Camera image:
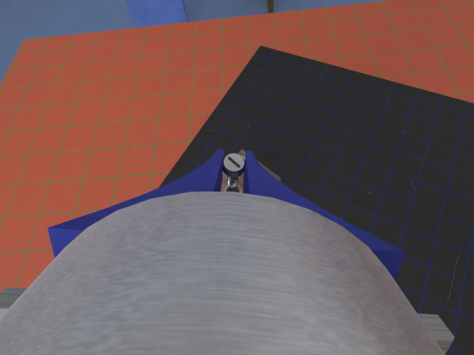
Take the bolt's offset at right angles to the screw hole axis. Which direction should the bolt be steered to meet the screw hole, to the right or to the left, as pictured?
It should be steered to the left.
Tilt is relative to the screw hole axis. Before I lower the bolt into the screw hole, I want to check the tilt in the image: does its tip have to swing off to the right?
Yes
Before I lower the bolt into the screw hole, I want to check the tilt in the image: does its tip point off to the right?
No
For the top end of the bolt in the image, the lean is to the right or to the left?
right
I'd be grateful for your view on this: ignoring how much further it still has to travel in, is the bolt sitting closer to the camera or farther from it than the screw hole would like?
farther
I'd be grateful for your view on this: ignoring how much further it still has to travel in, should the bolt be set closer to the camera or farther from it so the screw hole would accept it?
closer
